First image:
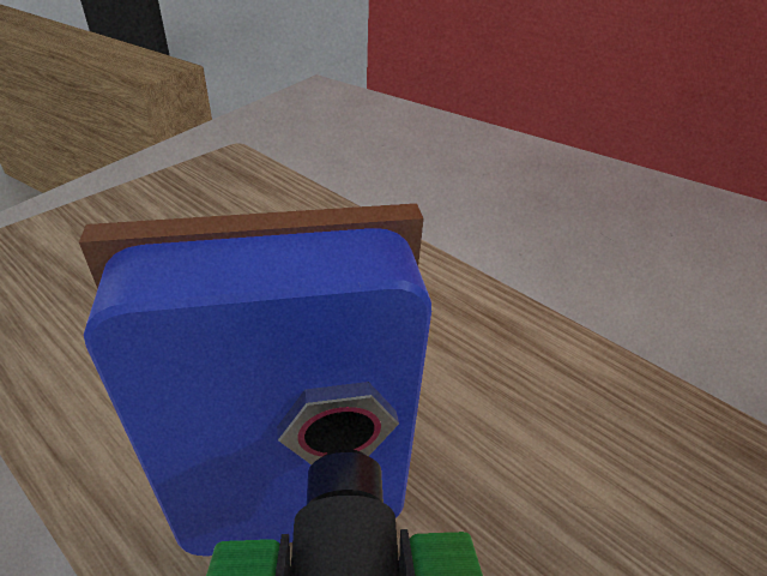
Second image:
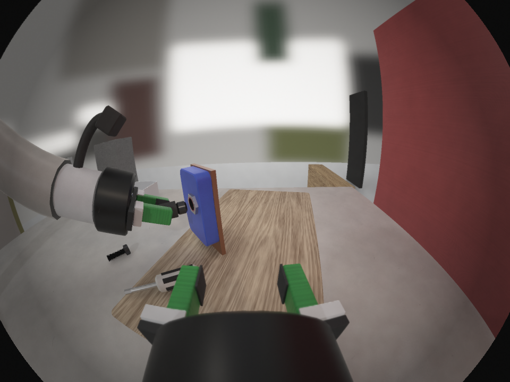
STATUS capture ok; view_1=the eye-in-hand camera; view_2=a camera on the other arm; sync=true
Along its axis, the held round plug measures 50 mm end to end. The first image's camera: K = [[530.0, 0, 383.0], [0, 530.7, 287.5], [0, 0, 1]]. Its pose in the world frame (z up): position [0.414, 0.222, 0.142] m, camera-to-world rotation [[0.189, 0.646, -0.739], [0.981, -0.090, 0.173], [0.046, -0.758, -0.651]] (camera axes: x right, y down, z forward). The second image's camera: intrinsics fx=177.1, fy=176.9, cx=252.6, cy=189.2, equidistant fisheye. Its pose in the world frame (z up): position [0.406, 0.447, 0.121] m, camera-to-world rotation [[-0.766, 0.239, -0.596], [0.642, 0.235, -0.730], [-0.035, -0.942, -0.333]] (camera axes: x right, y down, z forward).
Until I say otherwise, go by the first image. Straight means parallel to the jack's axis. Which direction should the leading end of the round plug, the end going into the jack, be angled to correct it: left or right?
left
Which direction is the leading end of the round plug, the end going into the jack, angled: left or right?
right
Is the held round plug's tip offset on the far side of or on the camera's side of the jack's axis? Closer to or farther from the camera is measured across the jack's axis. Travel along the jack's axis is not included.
far side
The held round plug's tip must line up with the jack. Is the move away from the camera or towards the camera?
towards
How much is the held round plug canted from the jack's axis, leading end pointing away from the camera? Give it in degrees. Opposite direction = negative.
1
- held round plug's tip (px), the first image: [344, 463]
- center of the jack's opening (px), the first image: [339, 433]
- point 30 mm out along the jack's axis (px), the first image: [358, 558]
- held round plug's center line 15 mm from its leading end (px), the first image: [345, 525]
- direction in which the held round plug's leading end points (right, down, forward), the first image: [-0.06, -0.64, 0.76]
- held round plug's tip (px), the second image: [186, 206]
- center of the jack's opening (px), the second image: [191, 204]
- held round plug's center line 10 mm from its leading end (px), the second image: [179, 208]
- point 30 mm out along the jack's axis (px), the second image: [170, 210]
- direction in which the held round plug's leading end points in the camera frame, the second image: [0.84, -0.20, 0.50]
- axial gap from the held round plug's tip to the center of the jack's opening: 0.8 cm
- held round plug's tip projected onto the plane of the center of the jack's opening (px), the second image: [191, 205]
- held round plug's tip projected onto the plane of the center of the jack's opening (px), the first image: [340, 435]
